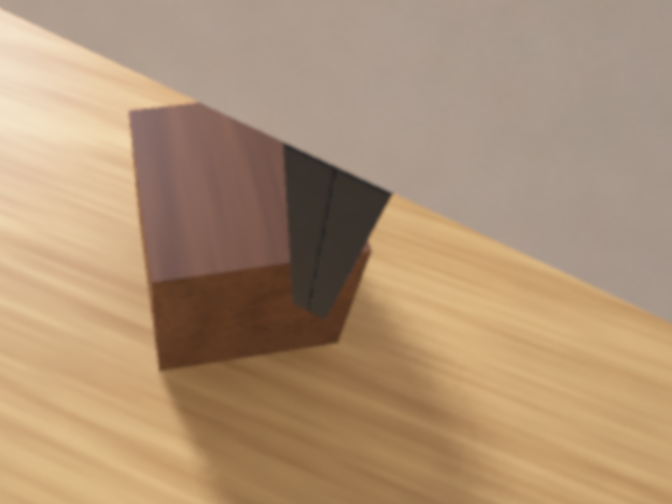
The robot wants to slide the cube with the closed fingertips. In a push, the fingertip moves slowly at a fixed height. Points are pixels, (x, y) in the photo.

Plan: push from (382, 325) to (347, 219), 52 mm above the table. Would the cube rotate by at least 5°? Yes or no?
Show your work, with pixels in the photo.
In the photo, it goes mostly up.
The center of mass is at (237, 231). Projected to the push's height, it's at (241, 188).
The push's line passes right of the center of mass.
Pushing up, right of the center of mass, turns it counterclockwise.
Answer: Yes
